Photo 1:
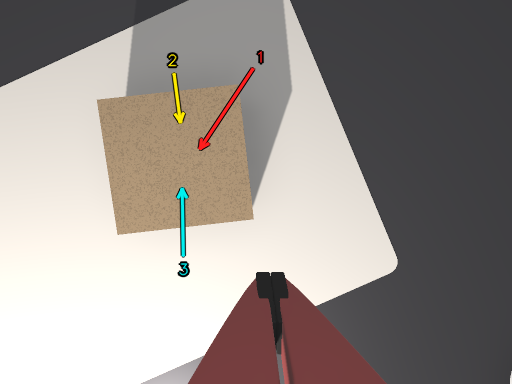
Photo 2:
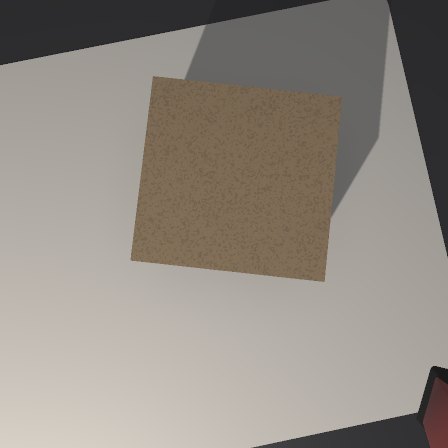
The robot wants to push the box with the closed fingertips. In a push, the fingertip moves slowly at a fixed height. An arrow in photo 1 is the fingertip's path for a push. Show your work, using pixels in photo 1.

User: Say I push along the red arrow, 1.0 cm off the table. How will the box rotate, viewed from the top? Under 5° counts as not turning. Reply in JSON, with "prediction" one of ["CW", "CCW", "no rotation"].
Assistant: Center of mass: [183, 160]
Path: [252, 69] to [200, 148]
Looking along the push, its line passes 0.3 cm left of the center of mass.
The fingertip meets that side 33° from head-on, so it slides along it, and the force ends up left of the center of mass.
That turns it clockwise.
Answer: {"prediction": "CW"}
